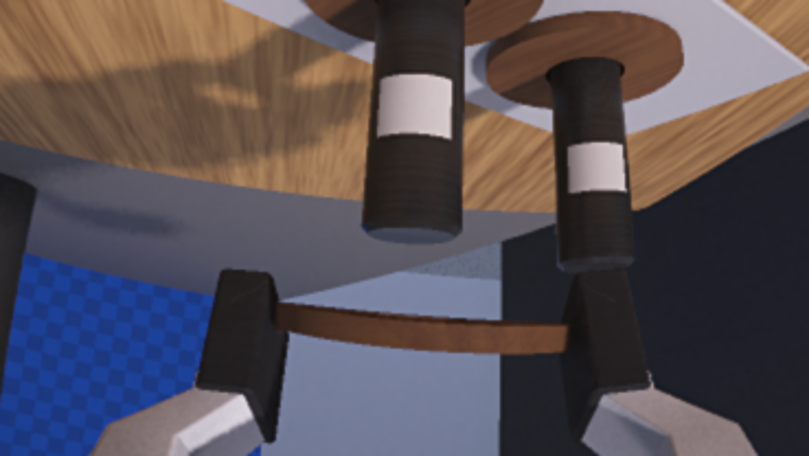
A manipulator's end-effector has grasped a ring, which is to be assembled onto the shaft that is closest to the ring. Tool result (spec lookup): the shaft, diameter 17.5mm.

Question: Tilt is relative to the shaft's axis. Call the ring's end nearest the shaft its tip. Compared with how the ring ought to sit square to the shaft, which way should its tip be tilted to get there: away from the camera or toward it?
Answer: Away from the camera

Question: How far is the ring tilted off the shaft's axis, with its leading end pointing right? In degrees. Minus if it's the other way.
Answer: 2

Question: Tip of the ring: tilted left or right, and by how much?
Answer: Right by 2°

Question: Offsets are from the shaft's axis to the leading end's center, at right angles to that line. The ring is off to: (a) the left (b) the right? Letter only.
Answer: b

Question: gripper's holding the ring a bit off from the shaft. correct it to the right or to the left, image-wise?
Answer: to the left
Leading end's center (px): (424, 317)
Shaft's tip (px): (411, 236)
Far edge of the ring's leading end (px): (423, 315)
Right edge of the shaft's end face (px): (454, 237)
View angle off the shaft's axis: 79 deg
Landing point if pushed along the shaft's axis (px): (426, 239)
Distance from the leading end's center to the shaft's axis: 3.5 mm
